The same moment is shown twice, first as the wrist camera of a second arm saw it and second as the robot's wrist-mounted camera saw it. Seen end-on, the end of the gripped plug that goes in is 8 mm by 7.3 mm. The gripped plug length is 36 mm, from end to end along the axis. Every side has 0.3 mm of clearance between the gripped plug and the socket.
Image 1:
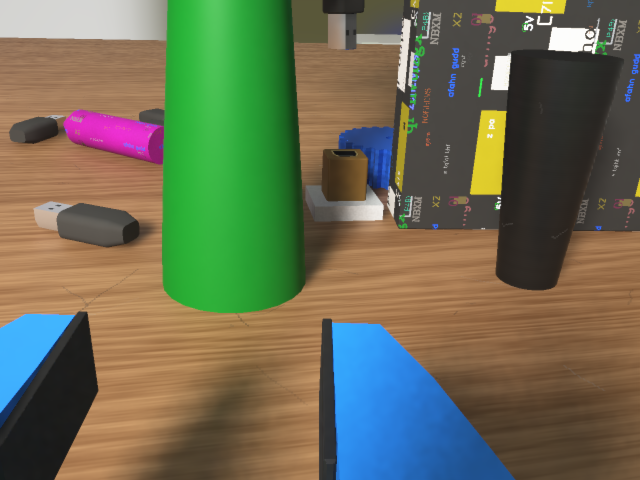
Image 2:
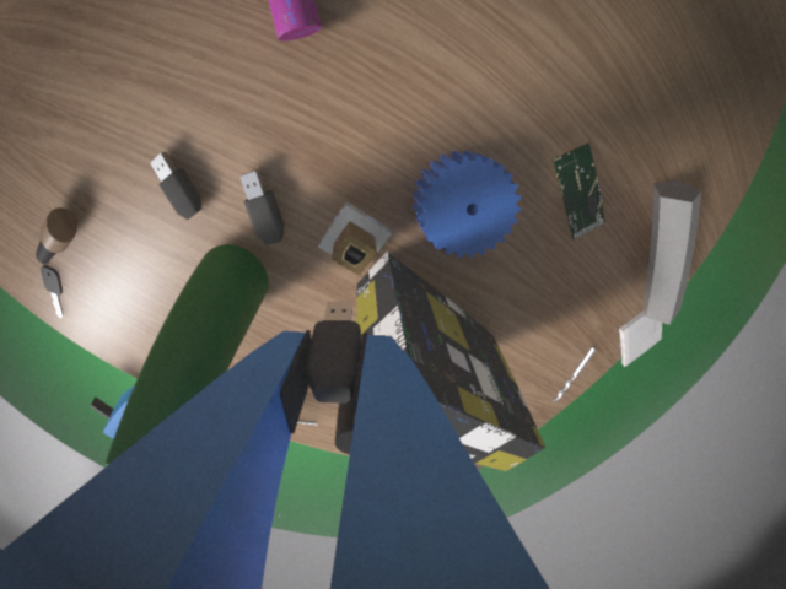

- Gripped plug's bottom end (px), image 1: [343, 49]
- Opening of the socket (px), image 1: [345, 153]
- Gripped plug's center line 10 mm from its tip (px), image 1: [343, 19]
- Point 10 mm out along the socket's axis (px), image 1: [346, 127]
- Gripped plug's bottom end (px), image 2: [340, 310]
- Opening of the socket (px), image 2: [354, 255]
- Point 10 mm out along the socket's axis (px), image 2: [353, 266]
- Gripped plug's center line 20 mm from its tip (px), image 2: [335, 350]
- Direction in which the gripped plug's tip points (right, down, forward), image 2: [-0.08, -0.52, 0.85]
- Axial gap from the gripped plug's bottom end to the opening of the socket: 39 mm
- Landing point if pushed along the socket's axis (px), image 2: [343, 257]
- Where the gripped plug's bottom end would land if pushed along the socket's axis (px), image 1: [338, 155]
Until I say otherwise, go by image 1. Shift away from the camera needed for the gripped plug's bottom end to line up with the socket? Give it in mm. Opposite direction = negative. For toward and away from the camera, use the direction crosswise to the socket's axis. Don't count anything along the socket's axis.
4
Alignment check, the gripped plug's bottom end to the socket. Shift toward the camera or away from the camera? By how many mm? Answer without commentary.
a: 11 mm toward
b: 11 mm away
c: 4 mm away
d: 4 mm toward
c
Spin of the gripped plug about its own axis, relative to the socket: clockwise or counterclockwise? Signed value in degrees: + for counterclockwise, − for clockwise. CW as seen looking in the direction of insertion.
34
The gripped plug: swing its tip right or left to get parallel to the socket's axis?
Left
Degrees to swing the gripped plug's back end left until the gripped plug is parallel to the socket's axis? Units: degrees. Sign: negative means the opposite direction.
-3
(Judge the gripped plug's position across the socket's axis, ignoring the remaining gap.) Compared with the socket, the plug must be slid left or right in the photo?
Right
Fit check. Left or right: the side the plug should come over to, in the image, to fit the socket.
Right
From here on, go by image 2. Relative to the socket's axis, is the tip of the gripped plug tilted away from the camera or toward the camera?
Away
